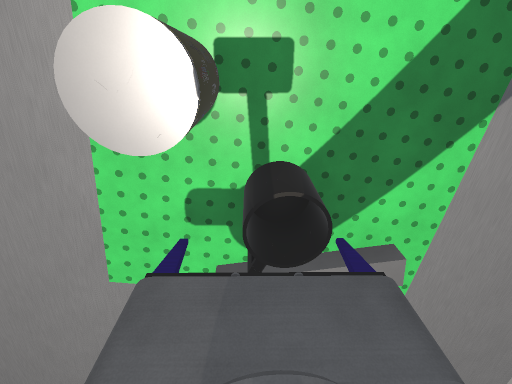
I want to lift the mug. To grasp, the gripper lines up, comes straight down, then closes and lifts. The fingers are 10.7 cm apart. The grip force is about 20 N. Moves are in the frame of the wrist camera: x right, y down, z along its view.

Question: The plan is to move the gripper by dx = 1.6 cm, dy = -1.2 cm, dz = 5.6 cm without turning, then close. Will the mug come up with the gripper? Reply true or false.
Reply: true
